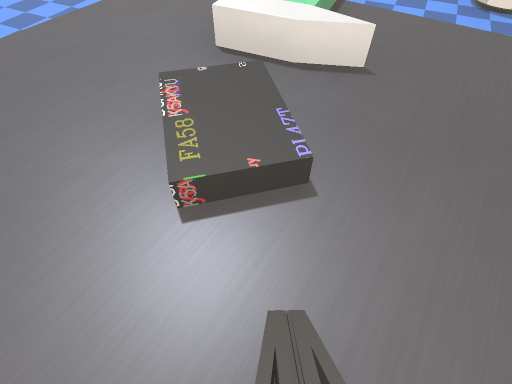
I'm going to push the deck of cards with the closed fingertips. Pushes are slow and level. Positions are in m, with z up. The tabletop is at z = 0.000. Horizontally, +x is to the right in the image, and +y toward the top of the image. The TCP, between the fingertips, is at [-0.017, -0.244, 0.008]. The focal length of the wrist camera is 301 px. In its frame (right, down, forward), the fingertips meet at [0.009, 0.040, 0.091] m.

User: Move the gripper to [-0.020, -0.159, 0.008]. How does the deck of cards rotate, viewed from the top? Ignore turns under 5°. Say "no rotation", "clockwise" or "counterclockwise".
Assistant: counterclockwise

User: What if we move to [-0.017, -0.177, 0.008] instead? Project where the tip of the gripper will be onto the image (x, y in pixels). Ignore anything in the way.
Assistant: [276, 165]

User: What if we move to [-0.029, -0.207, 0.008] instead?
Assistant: [248, 220]
